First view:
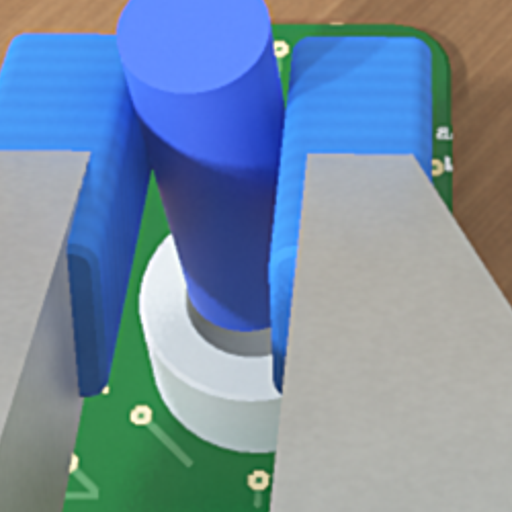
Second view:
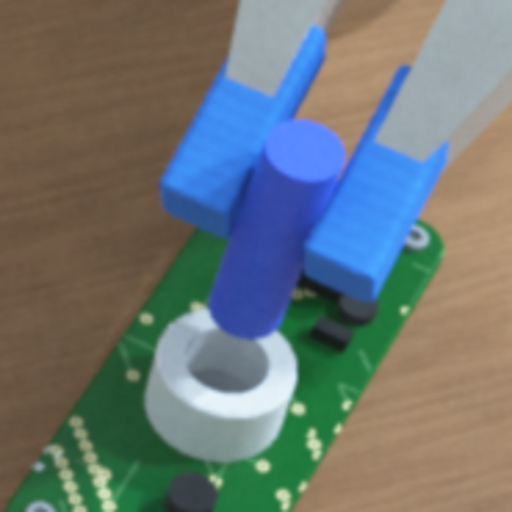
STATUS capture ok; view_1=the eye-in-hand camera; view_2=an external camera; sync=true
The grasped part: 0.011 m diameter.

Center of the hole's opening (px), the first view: (255, 294)
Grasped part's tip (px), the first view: (250, 274)
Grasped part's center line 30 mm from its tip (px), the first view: (203, 74)
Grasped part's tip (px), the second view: (244, 309)
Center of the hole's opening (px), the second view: (227, 360)
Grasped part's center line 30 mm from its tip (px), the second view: (295, 176)
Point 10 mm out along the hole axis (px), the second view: (239, 318)
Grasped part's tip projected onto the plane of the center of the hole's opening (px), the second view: (233, 347)
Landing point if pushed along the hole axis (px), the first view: (256, 322)
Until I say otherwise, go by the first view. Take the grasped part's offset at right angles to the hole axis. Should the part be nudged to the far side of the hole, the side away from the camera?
Yes
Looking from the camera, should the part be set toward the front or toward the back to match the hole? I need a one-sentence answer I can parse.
It should be set toward the back.
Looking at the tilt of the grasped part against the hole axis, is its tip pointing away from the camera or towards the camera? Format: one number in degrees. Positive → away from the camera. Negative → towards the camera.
-1
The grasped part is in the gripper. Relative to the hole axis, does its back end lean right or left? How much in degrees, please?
Left, 3 degrees
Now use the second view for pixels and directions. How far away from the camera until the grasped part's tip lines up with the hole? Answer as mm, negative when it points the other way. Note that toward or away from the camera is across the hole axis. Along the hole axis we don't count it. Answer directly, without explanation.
-2.9
